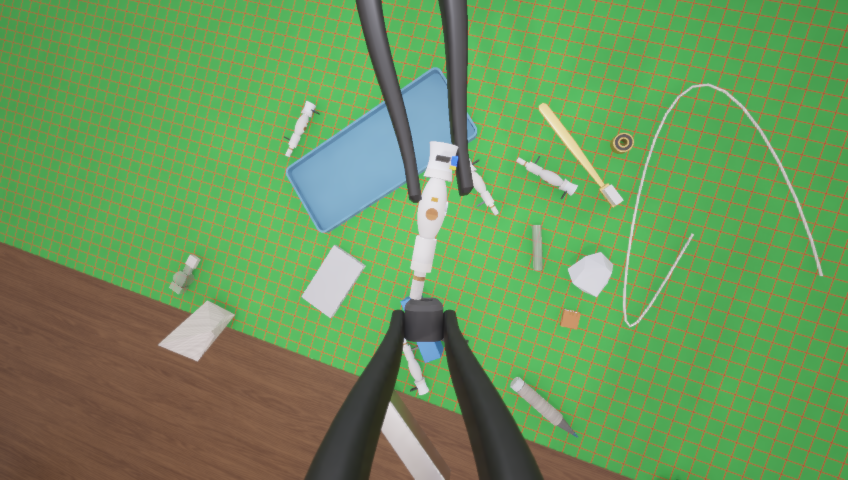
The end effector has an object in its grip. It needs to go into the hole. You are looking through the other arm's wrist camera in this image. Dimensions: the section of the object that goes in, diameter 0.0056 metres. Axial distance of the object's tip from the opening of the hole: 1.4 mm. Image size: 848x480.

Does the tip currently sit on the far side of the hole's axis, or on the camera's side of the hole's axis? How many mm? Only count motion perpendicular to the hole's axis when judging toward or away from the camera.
Unclear from this view: probably between 9.0 mm to the camera's side and 1.0 mm to the far side. I'd look again from closer, or from another side.

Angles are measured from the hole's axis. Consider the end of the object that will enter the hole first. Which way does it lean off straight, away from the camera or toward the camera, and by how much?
Away from the camera, 5°

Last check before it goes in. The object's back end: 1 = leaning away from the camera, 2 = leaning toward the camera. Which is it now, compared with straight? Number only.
2

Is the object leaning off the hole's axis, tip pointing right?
no

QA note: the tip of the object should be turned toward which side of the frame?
Right
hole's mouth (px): (426, 299)
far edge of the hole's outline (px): (426, 298)
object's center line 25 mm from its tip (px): (425, 246)
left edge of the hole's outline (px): (420, 299)
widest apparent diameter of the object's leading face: 12 px
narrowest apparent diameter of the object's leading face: 3 px
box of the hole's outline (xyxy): [420, 298, 432, 301]
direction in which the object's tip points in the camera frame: [-0.18, 0.97, 0.13]
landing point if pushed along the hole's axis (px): (415, 300)
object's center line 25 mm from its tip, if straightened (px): (415, 245)
